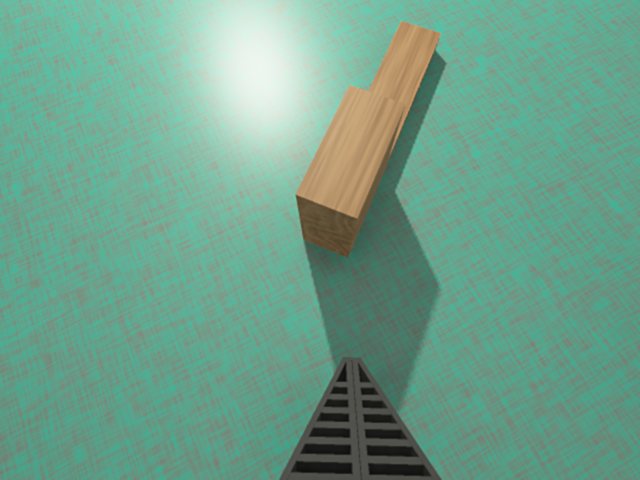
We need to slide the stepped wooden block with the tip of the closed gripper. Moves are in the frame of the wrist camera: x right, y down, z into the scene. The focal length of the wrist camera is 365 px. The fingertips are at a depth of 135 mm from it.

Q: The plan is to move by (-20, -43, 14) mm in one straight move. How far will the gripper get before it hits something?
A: All the way

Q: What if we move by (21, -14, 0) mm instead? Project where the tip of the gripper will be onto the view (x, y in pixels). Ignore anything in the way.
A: (407, 329)
